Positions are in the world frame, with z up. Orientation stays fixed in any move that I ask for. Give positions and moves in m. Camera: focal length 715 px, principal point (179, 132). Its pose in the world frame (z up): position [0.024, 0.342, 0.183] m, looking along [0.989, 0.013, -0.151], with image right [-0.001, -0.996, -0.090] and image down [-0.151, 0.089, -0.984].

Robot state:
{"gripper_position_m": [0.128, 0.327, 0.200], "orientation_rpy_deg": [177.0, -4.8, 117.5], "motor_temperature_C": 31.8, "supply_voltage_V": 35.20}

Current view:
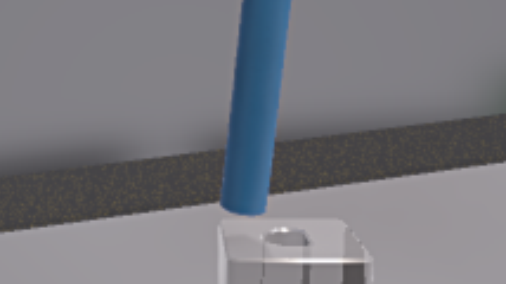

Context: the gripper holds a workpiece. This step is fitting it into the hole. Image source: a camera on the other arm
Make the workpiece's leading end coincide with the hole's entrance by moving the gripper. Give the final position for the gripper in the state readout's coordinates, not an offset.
[0.127, 0.320, 0.195]
